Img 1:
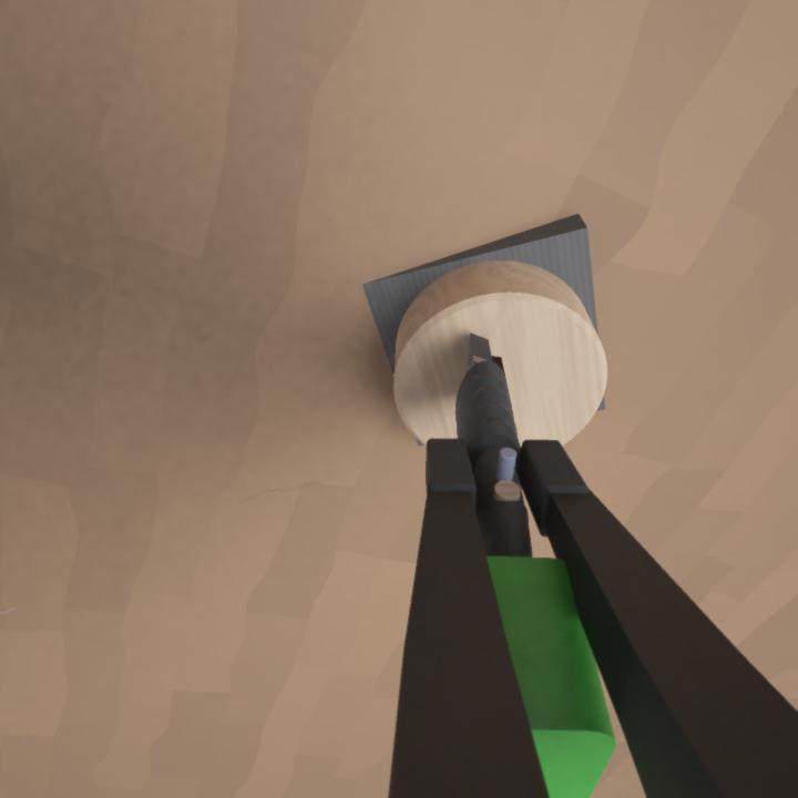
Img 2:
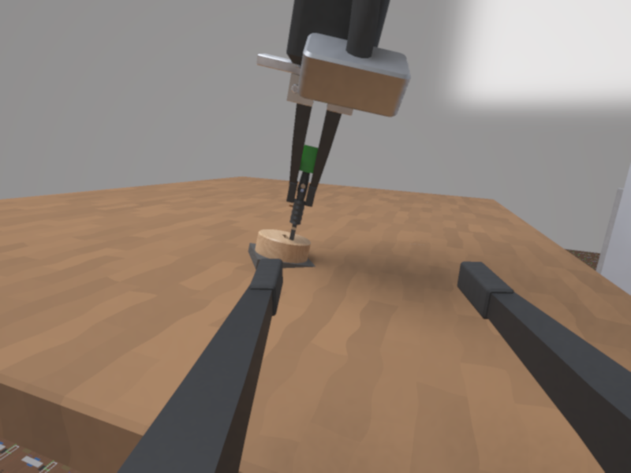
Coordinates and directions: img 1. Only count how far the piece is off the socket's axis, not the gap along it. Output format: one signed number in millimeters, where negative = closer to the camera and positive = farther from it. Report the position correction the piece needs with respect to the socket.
6.0

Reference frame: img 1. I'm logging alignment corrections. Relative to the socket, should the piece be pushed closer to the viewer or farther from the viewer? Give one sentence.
It should be pushed farther from the viewer.

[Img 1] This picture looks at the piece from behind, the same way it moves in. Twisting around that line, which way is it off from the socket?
Clockwise.

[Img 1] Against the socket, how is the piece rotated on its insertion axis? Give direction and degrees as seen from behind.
Clockwise 16°

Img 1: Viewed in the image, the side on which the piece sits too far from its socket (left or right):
Left
